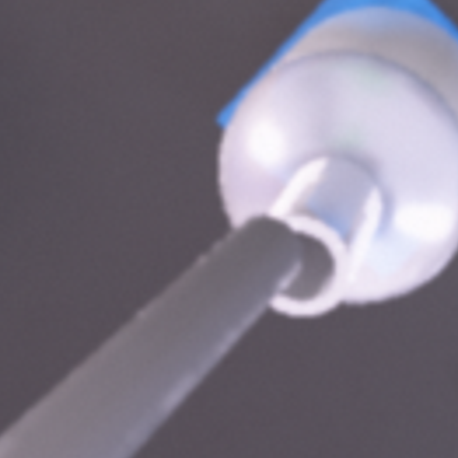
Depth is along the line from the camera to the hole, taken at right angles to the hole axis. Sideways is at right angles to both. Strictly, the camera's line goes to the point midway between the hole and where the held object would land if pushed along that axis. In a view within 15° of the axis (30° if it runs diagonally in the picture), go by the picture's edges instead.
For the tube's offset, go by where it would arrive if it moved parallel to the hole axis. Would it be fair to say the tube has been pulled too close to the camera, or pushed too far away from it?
pulled
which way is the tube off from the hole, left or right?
left
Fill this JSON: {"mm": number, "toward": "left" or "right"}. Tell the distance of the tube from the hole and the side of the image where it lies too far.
{"mm": 5, "toward": "left"}
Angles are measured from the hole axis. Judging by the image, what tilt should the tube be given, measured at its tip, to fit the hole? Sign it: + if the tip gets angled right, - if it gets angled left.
-6°
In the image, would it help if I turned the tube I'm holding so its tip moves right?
No
